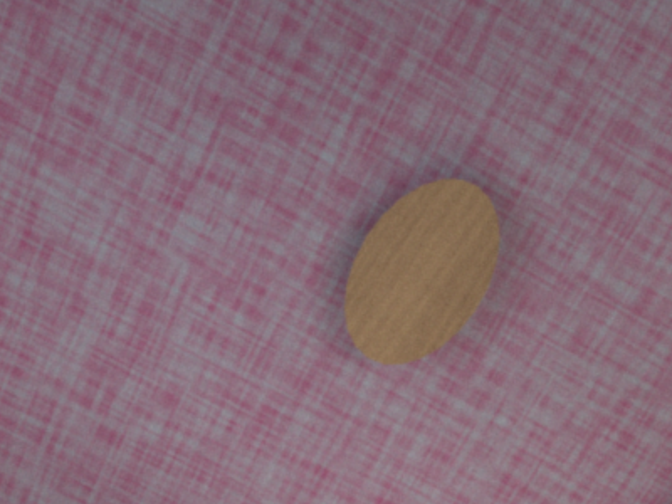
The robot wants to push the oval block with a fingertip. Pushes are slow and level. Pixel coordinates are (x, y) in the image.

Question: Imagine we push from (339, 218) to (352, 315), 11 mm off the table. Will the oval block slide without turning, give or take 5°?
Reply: No
